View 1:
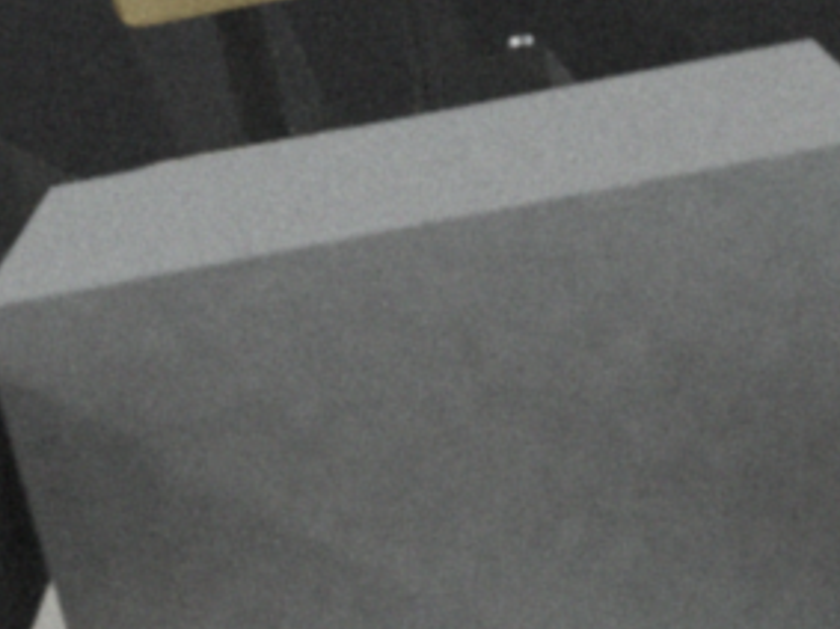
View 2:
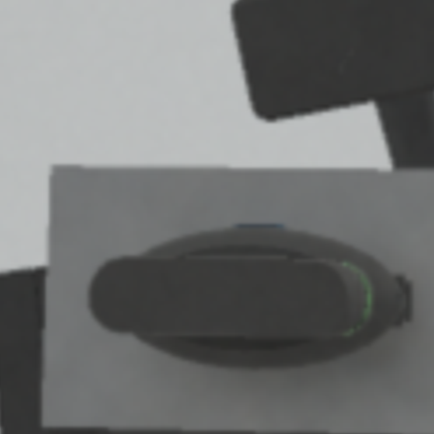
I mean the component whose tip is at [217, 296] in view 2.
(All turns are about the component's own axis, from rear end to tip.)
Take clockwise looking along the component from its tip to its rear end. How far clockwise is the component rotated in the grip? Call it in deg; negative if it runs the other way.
10.2

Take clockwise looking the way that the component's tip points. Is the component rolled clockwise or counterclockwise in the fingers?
Counterclockwise
